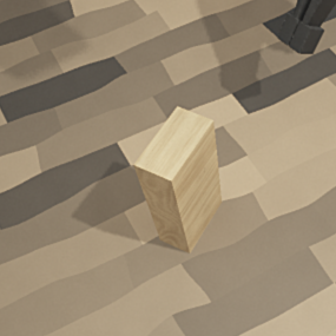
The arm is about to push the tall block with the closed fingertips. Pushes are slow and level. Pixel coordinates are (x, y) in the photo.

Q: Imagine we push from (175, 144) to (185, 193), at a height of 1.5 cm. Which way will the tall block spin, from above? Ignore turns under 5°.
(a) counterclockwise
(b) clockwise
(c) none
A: b
